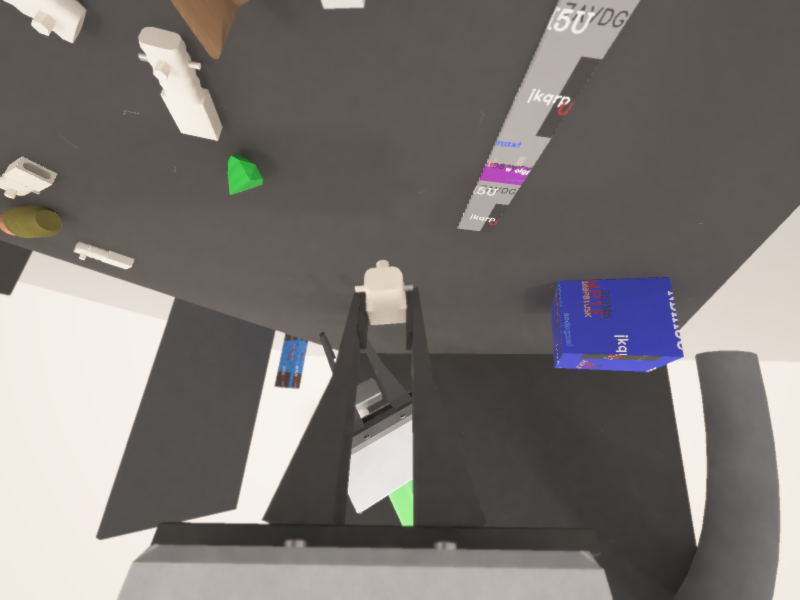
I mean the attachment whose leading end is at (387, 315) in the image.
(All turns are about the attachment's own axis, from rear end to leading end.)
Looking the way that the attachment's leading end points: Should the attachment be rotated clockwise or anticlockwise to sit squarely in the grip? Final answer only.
Clockwise
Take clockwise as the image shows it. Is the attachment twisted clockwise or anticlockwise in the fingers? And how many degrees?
Anticlockwise, 5.3°
